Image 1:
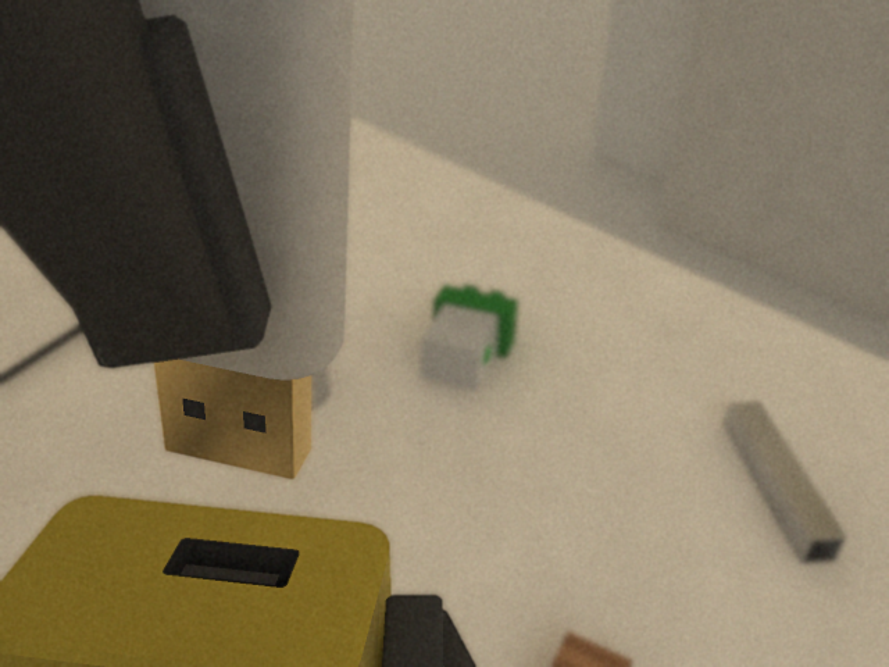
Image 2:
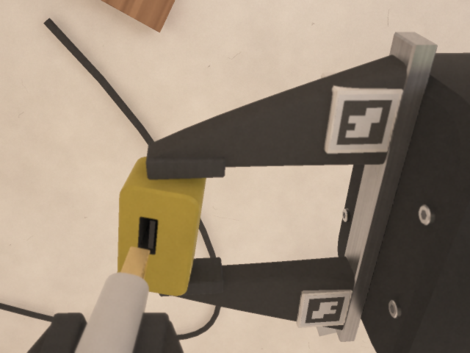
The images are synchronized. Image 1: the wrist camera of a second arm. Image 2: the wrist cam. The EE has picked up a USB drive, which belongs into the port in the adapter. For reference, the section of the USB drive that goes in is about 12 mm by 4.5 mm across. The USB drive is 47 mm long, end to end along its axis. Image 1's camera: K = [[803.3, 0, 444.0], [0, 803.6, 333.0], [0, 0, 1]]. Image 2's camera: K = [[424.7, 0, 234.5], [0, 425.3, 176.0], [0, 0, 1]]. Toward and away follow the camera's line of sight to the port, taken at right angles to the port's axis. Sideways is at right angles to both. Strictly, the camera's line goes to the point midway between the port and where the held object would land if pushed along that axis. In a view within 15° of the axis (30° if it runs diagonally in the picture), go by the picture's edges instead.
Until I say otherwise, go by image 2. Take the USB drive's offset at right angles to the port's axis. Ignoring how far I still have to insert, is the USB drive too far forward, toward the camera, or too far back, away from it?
It's too far forward.

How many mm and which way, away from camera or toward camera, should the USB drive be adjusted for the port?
3.0 mm away from the camera.

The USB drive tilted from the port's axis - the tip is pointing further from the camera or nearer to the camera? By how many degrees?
Further, 5°

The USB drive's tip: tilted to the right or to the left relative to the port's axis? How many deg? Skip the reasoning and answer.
Left, 1°

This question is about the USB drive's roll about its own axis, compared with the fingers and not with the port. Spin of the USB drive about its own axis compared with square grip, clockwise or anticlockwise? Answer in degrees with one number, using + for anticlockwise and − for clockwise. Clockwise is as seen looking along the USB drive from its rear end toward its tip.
-15

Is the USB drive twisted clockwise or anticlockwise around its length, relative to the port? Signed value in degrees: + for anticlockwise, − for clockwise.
-4
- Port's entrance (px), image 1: (232, 561)
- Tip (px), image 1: (239, 450)
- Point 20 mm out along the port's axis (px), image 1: (203, 394)
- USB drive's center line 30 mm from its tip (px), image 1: (218, 116)
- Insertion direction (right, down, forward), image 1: [-0.01, 0.87, 0.50]
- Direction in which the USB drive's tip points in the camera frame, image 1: [-0.09, 0.84, 0.54]
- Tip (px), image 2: (136, 267)
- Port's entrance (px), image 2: (147, 236)
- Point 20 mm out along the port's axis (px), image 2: (126, 292)
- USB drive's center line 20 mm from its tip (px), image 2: (114, 334)
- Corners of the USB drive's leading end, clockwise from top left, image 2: (130, 245), (150, 249), (142, 289), (124, 285)
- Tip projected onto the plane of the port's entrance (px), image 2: (151, 228)
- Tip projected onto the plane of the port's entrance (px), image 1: (257, 571)
